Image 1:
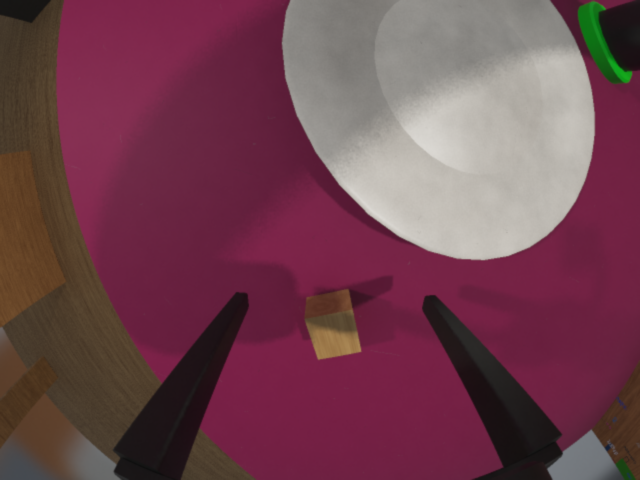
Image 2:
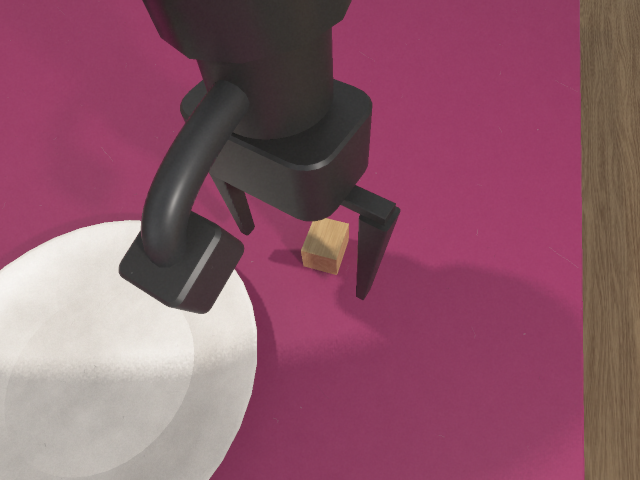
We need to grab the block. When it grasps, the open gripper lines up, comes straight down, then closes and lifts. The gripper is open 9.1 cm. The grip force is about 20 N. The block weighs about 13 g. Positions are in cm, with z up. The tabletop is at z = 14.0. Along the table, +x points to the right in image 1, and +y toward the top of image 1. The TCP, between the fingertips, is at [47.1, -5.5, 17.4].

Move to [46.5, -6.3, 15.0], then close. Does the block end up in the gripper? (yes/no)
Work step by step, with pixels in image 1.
Open fingertips: [250, 290] and [399, 293]
Their height above the table: 1.0 cm
Way in: clear.
The fingers overlap it by 1.4 cm from their tips.
They meet a corner or a slope.
That's too steep for friction to hold.
Answer: no

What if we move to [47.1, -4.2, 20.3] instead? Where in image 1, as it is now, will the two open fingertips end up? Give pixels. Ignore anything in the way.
[225, 309] and [452, 311]

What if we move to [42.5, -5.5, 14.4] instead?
[194, 272] and [334, 279]

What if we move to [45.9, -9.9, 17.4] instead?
[238, 358] and [389, 363]
